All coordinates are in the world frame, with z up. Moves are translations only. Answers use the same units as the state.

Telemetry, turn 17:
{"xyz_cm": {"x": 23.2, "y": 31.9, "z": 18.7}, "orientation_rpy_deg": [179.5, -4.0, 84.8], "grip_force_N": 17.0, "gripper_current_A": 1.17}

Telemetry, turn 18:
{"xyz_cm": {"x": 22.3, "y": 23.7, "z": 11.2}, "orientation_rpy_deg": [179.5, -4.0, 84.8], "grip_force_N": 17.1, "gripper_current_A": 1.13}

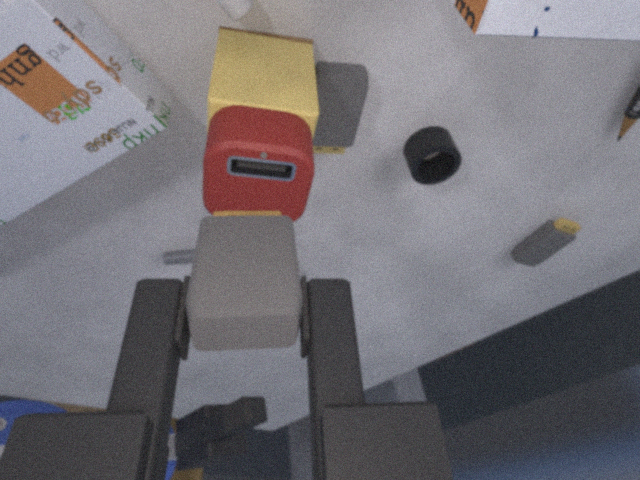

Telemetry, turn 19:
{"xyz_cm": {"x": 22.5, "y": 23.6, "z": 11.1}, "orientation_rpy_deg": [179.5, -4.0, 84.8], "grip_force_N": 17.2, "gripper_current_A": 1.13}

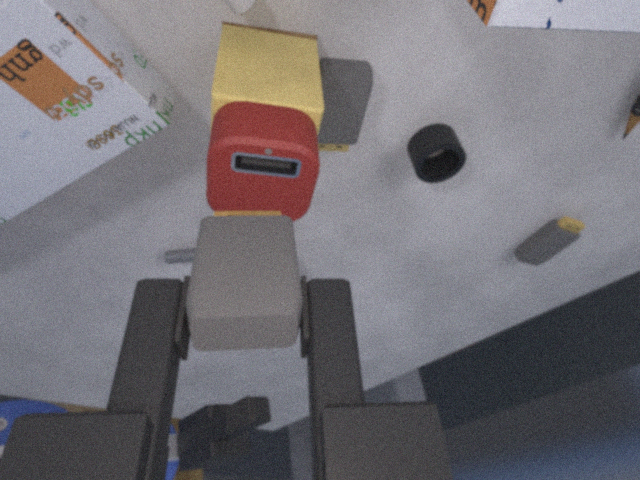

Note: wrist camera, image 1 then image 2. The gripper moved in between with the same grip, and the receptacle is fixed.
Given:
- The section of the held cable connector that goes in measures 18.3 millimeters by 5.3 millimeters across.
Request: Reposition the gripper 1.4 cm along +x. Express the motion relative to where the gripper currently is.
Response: {"x": 1.4, "y": 0.0, "z": 0.0}
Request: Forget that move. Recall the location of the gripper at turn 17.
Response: {"x": 23.2, "y": 31.9, "z": 18.7}
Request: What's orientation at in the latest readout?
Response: [179.5, -4.0, 84.8]
